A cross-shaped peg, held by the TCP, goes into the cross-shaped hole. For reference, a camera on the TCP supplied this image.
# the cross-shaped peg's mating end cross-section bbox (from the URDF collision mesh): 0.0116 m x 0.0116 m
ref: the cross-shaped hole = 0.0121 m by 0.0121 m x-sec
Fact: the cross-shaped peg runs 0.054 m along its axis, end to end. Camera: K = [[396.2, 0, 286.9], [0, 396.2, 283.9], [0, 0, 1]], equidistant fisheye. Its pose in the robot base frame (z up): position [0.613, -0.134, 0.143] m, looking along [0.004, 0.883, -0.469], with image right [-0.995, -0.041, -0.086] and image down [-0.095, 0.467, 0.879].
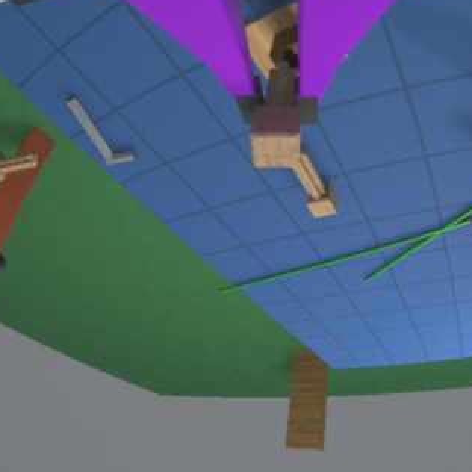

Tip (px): [283, 71]
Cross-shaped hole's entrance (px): [292, 61]
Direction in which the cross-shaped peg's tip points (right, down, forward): [0.05, -0.88, 0.47]
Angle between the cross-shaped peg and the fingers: 60 degrees
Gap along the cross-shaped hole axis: 5.0 mm
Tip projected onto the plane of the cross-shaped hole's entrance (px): [284, 65]
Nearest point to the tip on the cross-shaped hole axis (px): [291, 67]
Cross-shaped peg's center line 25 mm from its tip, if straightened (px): [277, 103]
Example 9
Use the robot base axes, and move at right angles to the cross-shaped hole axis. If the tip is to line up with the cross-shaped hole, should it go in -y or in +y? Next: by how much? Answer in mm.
-y, 2.5 mm
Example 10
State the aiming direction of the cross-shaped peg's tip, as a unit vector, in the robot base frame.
[0.04, 0.01, -1.00]
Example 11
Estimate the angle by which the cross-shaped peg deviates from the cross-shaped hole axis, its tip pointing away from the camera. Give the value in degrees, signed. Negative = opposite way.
+1
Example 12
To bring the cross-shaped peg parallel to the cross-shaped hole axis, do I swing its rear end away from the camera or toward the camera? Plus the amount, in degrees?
Away, 1 degree
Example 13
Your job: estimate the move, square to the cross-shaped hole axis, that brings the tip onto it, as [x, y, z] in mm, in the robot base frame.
[-3.4, -2.5, 0.0]
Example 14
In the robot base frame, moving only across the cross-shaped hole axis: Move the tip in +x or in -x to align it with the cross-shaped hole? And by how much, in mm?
-x, 3.4 mm
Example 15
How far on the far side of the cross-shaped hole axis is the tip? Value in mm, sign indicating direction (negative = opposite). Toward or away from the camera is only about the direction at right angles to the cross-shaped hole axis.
+2.8
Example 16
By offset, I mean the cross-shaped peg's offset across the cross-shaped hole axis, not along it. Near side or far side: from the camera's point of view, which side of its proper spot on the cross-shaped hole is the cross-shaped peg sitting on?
Far side
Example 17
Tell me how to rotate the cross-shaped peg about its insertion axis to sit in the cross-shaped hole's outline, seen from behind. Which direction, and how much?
Counterclockwise, 28 degrees
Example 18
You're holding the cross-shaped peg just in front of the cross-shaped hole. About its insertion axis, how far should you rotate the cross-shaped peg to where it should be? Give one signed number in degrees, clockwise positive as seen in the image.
-28°
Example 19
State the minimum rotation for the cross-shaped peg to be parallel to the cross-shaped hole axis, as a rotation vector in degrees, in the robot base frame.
[0, 2, 0]
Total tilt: 2 degrees
